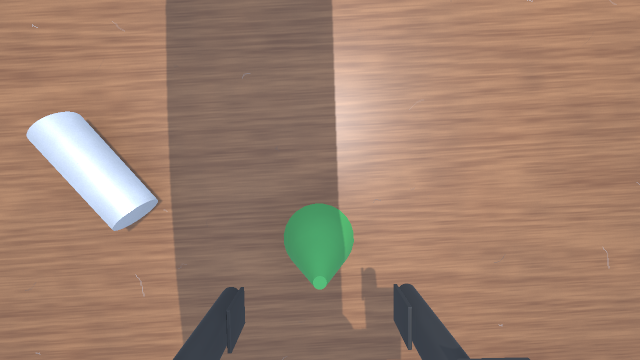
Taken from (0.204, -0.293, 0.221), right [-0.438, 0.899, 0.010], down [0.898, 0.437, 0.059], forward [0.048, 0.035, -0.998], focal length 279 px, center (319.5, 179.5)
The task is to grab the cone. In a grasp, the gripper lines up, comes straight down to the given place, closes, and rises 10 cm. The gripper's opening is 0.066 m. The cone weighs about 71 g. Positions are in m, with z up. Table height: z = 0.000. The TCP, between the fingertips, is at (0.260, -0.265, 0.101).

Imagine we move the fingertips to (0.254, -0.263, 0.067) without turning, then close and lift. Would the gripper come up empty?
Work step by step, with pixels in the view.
Open fingertips: (266, 266) and (383, 264)
Their height above the table: 0.067 m
Way in: clear.
The fingers overlap it by 0.017 m from their tips.
Width at the pads: 0.016 m
Once gripped, the pads press on it about 15° from head-on.
Weight: about 71 g
Center of mass: (319, 247), 0.001 m horizontally from the middle of where it's gripped
The pads can hold that.
Answer: No.

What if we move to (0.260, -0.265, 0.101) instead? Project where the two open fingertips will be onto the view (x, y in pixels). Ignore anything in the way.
(243, 304) and (392, 301)

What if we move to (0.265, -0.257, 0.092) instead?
(259, 313) and (398, 310)

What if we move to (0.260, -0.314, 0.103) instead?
(139, 259) and (293, 256)

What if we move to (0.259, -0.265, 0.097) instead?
(247, 299) and (392, 296)

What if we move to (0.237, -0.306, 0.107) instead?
(174, 222) and (334, 219)

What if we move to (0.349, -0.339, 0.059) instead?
(87, 347) and (198, 345)
